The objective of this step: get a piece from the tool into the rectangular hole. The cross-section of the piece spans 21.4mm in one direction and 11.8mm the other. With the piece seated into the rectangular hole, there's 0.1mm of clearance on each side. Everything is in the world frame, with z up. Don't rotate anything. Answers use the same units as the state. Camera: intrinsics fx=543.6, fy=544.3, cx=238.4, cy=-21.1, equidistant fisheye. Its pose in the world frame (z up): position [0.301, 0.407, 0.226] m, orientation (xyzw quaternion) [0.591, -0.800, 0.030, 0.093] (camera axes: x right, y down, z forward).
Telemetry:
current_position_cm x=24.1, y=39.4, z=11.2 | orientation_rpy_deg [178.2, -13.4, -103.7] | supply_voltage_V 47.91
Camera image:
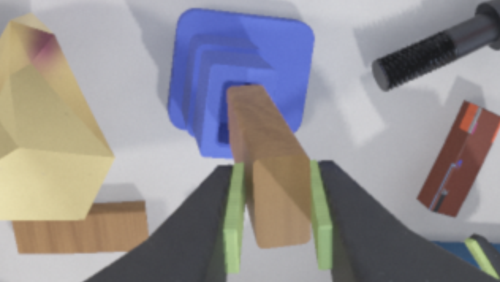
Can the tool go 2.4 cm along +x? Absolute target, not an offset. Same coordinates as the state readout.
x=26.5, y=39.4, z=11.2
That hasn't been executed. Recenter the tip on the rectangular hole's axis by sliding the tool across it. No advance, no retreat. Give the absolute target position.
x=24.0, y=39.5, z=11.2
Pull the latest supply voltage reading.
47.91 V
